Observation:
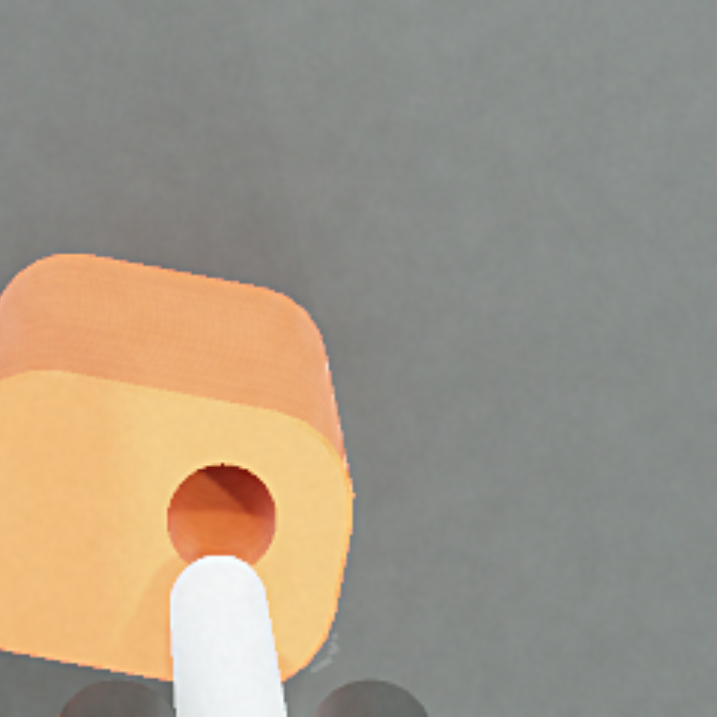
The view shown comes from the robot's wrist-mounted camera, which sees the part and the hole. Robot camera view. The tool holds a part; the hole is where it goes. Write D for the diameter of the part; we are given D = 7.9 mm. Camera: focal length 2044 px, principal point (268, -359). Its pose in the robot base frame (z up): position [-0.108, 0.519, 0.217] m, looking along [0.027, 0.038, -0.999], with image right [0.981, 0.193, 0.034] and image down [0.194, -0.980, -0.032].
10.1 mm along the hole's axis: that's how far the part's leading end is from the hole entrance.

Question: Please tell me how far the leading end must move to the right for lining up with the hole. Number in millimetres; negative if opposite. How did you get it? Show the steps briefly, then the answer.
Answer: Leading end at (218, 605), hole at (221, 519)
Gap along the axis ≈ 10.1 mm
Pushed straight in, it lands at (217, 553)
Its miss has a component of 5.6 px to the left
Scale that way ≈ 11.6 px/mm
Offset = 5.6 / 11.6 = 0.5 mm
Final answer: 0.5
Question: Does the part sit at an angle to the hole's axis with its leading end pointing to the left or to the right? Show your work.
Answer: Leading end at (218, 605)
10 mm back along its center line: (224, 657)
If it were straight, that would be at (219, 662)
The difference has a component of 5.0 px to the right
At about 13.1 px/mm, that's 5.0 / 13.1 = 0.4 mm
Its rear end leans asin(0.4 / 10) = 2° that way, so its leading end points to the left
Final answer: Left
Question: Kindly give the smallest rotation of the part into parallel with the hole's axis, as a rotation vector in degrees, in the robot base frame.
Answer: [2, -2, 0]
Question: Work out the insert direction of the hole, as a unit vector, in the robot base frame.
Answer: [0.00, 0.00, -1.00]
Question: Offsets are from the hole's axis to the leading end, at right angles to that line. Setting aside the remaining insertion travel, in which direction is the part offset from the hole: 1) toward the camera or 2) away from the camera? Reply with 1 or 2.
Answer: 2
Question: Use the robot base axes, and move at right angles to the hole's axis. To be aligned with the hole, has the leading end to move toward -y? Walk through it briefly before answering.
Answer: Move to the right ≈ 0.5 mm, along [0.98, 0.22, 0.00]
Move away from the viewer ≈ -2.9 mm, along [0.22, -0.98, 0.00]
y: 0.5 × 0.22 + -2.9 × -0.98 = 3.0 mm
Final answer: No
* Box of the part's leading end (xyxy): [169, 555, 266, 655]
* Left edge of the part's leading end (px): (169, 607)
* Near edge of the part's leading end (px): (216, 555)
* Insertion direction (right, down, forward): [-0.03, 0.03, 1.00]
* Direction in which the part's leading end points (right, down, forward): [-0.07, 0.07, 1.00]
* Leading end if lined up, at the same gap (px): (223, 568)
